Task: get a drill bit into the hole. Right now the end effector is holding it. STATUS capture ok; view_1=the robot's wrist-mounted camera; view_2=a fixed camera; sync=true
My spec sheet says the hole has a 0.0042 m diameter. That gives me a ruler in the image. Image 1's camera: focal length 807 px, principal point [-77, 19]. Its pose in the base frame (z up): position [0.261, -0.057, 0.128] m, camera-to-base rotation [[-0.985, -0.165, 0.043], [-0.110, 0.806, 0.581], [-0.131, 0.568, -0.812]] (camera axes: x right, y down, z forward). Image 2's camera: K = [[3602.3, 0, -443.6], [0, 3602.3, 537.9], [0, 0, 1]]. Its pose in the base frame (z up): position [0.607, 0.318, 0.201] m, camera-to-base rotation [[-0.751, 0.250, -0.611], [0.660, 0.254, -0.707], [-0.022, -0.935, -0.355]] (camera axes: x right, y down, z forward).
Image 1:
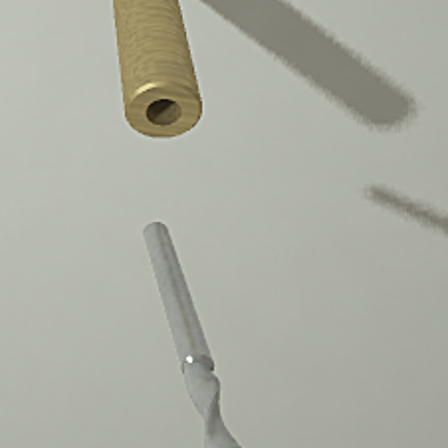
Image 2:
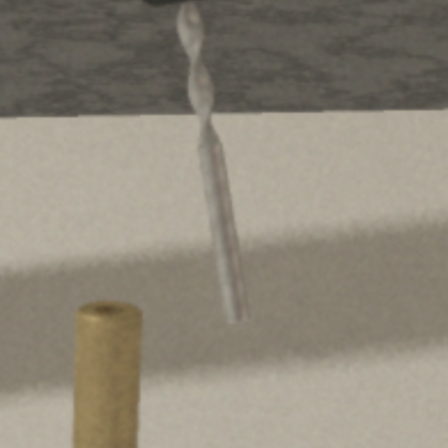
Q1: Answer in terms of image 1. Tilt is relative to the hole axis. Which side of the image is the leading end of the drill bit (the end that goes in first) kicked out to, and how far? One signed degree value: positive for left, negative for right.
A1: 6°
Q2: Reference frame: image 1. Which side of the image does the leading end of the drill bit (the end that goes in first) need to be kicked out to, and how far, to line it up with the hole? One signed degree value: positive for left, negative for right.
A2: -6°
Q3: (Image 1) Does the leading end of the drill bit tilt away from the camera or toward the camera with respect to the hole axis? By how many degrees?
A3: Away, 14 degrees
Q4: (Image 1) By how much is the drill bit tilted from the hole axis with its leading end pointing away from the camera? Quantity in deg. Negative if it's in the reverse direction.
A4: +14
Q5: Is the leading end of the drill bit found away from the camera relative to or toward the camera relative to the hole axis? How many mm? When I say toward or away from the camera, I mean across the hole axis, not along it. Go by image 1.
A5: Away, 19.4 mm
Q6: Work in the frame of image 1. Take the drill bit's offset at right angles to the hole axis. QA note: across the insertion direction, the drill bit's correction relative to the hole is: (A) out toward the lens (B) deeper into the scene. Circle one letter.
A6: A
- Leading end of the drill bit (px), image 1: [155, 231]
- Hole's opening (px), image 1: [163, 112]
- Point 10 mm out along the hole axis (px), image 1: [173, 171]
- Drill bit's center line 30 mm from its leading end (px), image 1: [210, 408]
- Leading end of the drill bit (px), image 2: [238, 322]
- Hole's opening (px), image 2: [109, 309]
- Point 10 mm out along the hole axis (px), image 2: [112, 240]
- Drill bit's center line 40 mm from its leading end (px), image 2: [191, 30]
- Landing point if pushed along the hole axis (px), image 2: [237, 332]
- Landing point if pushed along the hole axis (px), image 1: [154, 222]
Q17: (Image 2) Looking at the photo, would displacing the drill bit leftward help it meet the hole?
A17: Yes
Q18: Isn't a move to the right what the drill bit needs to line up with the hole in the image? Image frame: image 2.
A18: No
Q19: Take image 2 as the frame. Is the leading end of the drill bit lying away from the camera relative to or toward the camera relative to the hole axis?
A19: Toward
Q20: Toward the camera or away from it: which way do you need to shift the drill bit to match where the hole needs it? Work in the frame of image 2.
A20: Away
